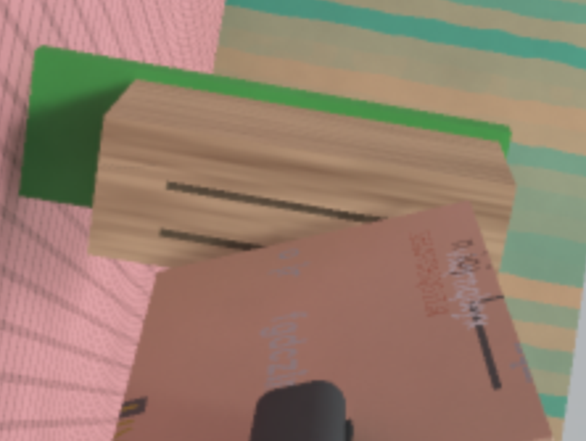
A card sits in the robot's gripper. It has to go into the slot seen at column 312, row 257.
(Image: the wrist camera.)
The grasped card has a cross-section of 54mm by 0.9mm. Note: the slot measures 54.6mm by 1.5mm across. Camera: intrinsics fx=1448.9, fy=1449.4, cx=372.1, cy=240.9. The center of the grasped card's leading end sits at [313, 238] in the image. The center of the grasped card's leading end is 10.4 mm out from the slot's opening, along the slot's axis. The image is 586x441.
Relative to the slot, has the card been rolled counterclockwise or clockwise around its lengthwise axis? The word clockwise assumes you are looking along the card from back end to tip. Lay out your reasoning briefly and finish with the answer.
Across its tip, its midline runs from [165, 272] to [461, 203]
Matched to the slot, that would run from [161, 215] to [461, 260]
So it's rolled about 23° counterclockwise
So: Counterclockwise

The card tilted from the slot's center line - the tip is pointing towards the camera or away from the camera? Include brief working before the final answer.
If it were straight, the card would be seen about 16° from end-on
It's seen about 19° from end-on
Its back end leans 19 - 16 = 3° away from the camera, so its tip points towards the camera
So: Towards

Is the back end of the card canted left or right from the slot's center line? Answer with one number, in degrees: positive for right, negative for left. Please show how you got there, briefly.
Tip at [313, 238]
50 mm back along its center line: [316, 360]
If it were straight, that would be at [300, 341]
The difference has a component of 17.9 px right
At about 7.38 px/mm, that's 17.9 / 7.38 = 2.4 mm
Its back end leans asin(2.4 / 50) = 3° that way, so its tip points left
So: +3

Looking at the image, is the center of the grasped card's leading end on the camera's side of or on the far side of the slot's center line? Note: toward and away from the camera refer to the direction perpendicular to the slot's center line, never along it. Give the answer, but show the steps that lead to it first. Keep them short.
Tip at [313, 238], slot at [312, 257]
Gap along the axis ≈ 10.4 mm
Pushed straight in, it lands at [315, 221]
Its miss has a component of 36.5 px towards the camera
Scale that way ≈ 5.46 px/mm
Offset = 36.5 / 5.46 = 6.7 mm
So: Camera's side
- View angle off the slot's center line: 17 degrees
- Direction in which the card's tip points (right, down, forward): [-0.05, -0.34, 0.94]
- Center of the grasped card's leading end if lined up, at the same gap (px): [310, 275]
